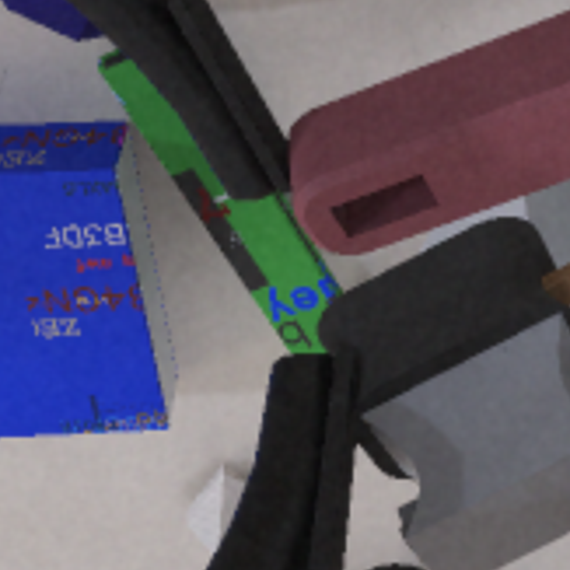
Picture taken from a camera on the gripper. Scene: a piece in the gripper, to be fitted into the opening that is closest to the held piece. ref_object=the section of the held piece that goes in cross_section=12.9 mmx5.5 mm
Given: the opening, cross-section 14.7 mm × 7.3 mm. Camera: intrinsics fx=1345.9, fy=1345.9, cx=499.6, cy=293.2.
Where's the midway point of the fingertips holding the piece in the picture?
[485, 374]

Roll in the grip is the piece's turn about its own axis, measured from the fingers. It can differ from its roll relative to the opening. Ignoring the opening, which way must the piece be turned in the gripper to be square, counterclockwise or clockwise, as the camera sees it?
It must be turned clockwise in the gripper.

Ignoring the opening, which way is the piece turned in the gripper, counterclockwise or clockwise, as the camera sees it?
It's turned counterclockwise in the gripper.

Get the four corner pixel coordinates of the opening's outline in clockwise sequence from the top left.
[328, 208], [421, 174], [439, 205], [349, 238]

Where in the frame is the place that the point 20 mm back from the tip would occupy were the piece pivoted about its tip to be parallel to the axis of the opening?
[443, 387]

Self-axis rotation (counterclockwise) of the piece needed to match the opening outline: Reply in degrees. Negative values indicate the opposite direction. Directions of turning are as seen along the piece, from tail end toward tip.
0

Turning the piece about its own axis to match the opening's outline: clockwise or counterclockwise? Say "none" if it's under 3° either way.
none

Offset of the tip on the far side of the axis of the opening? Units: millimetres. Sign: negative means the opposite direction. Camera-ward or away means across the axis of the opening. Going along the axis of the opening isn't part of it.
-10.9

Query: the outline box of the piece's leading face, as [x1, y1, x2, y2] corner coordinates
[381, 236, 463, 292]

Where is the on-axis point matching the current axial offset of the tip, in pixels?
[401, 321]

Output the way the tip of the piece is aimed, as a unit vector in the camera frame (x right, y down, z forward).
[-0.33, -0.68, 0.65]

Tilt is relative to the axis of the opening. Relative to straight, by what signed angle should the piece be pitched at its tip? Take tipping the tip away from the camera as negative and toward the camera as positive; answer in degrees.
+3°

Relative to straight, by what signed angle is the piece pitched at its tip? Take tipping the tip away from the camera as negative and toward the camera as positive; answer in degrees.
-3°

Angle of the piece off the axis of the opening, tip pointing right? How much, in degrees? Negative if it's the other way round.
-10

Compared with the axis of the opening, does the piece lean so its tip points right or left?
Left

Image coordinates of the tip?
[422, 264]

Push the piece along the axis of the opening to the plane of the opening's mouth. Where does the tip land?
[403, 149]

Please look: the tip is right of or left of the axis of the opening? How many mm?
4.0 mm right

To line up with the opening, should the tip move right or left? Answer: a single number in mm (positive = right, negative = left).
-4.0
